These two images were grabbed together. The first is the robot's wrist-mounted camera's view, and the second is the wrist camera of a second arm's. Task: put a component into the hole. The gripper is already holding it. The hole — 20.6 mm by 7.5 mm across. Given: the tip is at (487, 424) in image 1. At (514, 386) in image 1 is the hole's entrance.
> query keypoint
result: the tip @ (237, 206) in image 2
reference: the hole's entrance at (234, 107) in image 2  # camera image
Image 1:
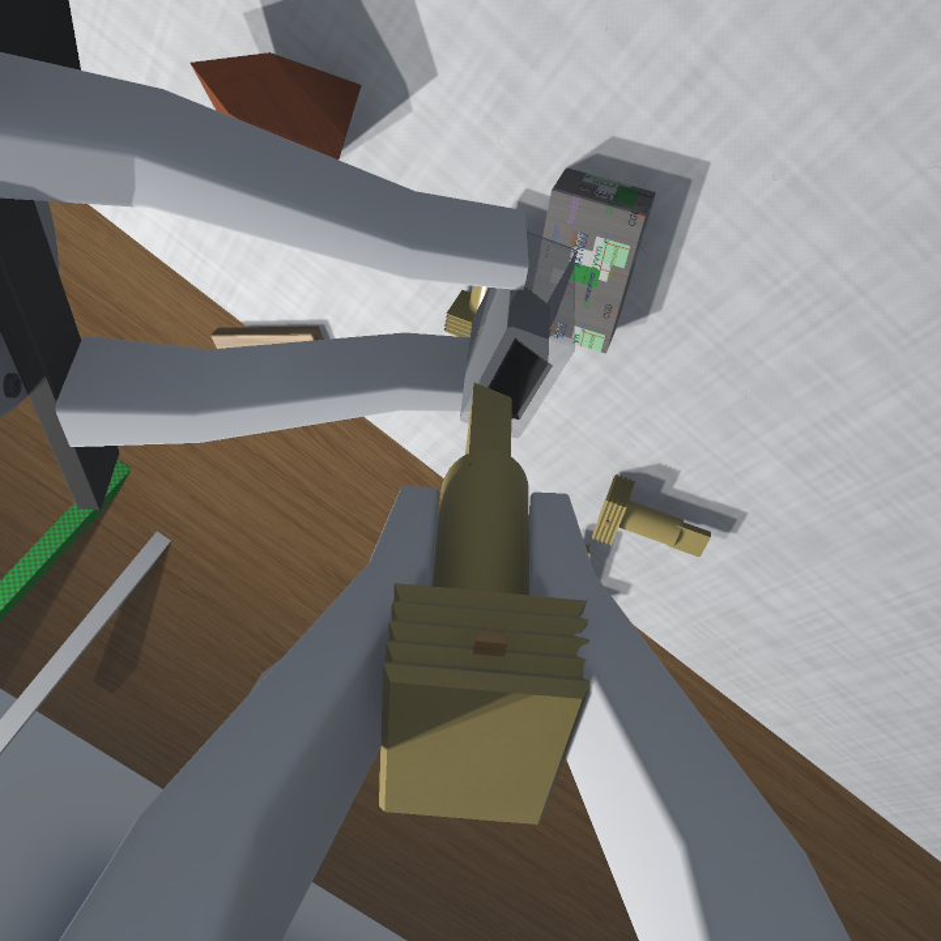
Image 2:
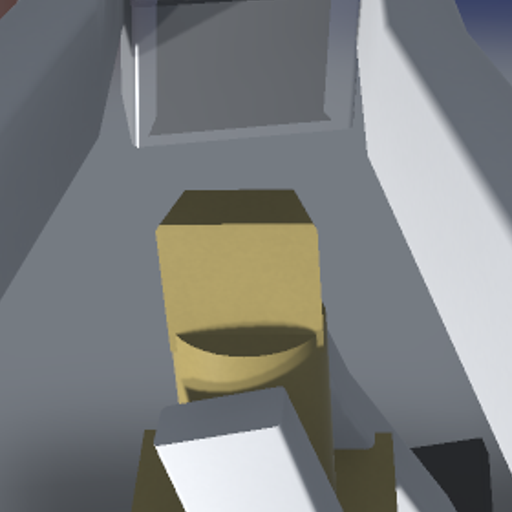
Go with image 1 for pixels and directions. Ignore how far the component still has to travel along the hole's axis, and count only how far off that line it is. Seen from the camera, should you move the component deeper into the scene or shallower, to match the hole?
Deeper
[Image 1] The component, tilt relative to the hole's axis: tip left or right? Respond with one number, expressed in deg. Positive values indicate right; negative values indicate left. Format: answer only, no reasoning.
-2
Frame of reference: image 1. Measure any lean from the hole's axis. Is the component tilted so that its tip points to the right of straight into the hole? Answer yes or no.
no
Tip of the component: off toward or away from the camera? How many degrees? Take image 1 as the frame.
Away, 6°
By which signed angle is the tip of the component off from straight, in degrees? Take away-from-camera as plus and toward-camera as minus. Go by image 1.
+6°
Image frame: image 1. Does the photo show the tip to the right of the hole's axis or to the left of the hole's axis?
Left
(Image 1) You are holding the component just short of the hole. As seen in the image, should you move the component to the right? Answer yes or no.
Yes
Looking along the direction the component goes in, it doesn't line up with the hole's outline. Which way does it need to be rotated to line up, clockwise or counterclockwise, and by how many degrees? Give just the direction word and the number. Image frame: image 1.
clockwise 15
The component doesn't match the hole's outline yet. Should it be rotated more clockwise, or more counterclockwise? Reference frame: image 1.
It should be rotated more clockwise.
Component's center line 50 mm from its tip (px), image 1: (476, 664)
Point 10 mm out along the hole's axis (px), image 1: (511, 424)
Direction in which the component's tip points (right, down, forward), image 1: [0.04, -0.70, 0.71]
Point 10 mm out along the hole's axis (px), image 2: (232, 174)
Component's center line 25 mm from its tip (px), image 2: (250, 358)
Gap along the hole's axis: 1.16 cm
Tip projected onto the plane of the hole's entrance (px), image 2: (239, 127)
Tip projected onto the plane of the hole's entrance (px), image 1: (492, 380)
